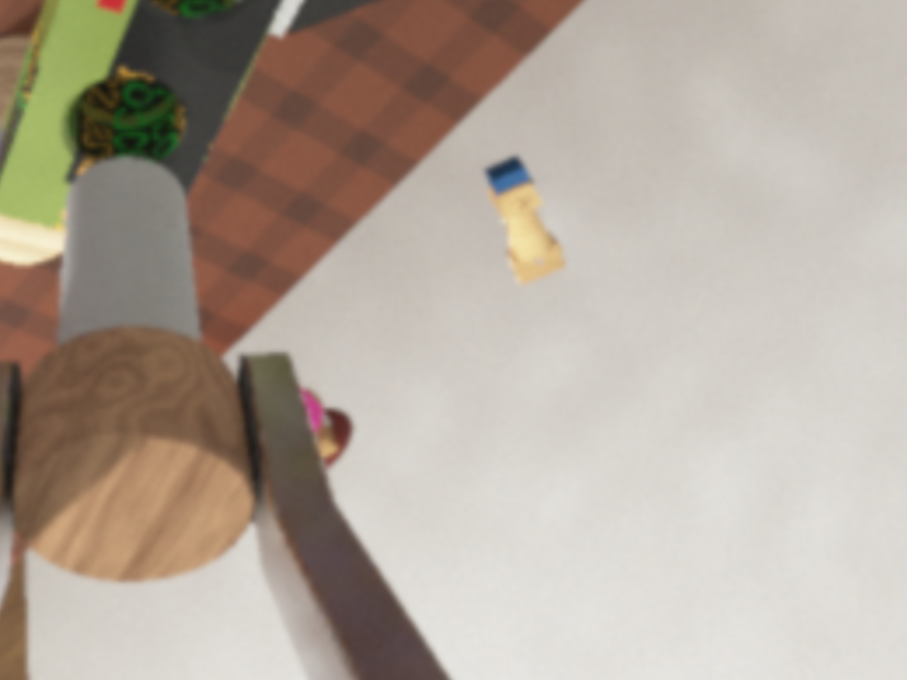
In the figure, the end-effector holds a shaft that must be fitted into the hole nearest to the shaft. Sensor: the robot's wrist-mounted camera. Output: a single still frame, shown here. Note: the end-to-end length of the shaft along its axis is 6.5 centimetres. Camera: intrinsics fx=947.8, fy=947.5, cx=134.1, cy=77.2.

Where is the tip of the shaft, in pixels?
x=125, y=205
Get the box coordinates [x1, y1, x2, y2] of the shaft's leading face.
[65, 157, 185, 250]
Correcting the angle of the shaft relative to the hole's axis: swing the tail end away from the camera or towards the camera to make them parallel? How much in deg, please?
Away, 0.3°
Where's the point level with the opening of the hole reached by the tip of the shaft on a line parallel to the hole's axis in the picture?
x=123, y=119
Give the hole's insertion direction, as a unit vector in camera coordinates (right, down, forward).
[-0.03, -0.53, 0.85]
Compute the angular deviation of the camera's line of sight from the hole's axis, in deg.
35.0°
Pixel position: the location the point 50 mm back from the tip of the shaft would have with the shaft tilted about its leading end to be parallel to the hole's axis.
x=131, y=422
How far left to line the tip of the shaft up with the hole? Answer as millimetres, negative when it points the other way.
-1
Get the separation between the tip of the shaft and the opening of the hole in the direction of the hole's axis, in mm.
29 mm
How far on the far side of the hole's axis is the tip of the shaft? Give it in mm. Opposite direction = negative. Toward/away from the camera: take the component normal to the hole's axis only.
-2
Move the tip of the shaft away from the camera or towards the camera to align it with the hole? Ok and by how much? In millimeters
Away, 2 mm
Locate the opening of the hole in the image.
x=126, y=127
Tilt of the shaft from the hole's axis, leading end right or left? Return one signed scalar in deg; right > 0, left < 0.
+0.1
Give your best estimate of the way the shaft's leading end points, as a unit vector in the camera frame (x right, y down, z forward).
[-0.02, -0.52, 0.85]
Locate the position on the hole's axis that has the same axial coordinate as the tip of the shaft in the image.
x=129, y=214
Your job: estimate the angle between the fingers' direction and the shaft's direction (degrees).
0.3°
